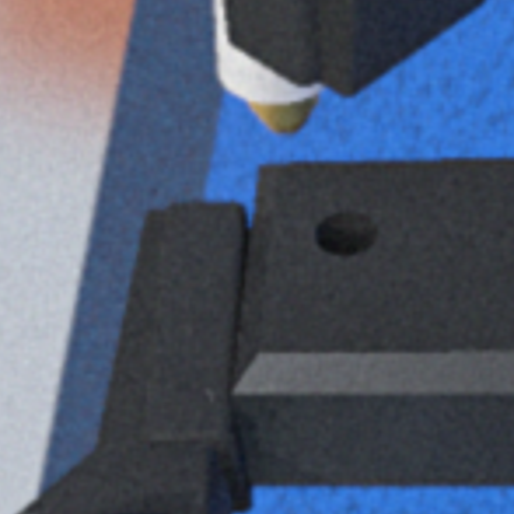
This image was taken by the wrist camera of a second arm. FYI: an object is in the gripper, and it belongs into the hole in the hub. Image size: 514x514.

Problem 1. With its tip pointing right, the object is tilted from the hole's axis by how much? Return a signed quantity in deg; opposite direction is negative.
0

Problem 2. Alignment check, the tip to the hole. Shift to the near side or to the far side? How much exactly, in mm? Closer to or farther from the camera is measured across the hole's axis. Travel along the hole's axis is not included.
Far side, 4.5 mm

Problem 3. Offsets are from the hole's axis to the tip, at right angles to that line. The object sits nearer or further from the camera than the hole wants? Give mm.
Nearer, 4.5 mm.

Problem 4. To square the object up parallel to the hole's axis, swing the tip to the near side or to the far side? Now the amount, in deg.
0°
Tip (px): [287, 122]
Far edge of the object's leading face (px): [286, 110]
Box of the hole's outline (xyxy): [314, 211, 377, 256]
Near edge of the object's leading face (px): [288, 135]
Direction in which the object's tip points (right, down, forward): [0.08, 0.65, 0.76]
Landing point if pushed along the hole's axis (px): [304, 275]
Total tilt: 0°
